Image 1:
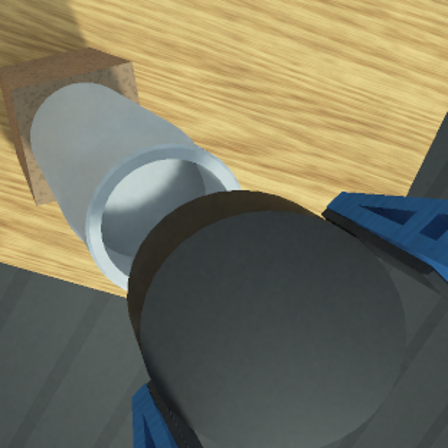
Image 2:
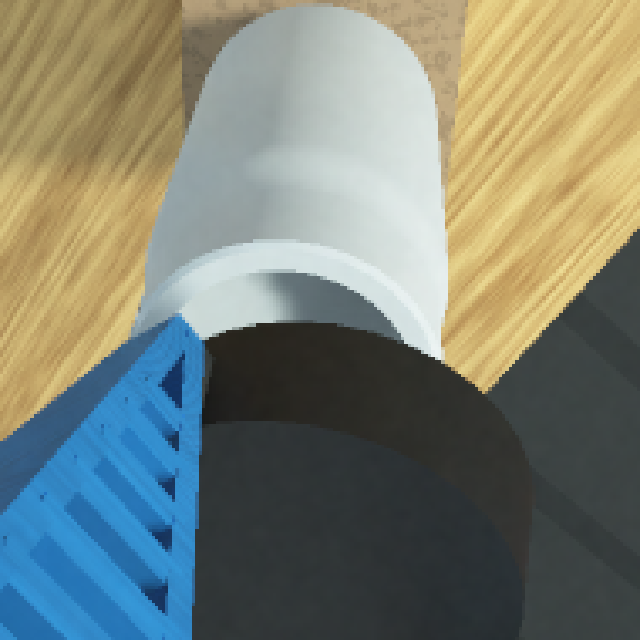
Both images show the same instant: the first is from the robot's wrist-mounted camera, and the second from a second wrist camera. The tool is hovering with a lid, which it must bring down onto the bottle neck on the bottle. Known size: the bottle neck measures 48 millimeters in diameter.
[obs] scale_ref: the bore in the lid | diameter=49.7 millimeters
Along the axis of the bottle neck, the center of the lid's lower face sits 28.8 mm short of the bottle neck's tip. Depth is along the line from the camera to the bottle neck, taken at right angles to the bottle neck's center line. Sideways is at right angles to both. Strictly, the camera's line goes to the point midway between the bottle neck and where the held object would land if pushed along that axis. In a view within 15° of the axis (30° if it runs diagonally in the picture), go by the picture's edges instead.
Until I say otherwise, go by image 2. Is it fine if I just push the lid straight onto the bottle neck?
No. Tilt the lid's rear end 8 deg to the right and 8 deg toward the viewer, pivoting on its leading end. Shift the lid 7.5 mm to the left and 5.2 mm away from the viewer. Then slide it straight on.
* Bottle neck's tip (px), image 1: (167, 223)
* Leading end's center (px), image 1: (238, 297)
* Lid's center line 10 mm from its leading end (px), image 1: (255, 317)
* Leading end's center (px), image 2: (328, 483)
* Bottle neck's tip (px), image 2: (284, 385)
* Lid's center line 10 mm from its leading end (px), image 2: (313, 540)
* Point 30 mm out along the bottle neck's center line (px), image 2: (267, 514)
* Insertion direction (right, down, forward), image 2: [0.00, -0.56, 0.83]
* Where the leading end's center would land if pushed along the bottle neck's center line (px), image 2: (337, 362)
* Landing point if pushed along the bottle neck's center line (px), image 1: (187, 243)
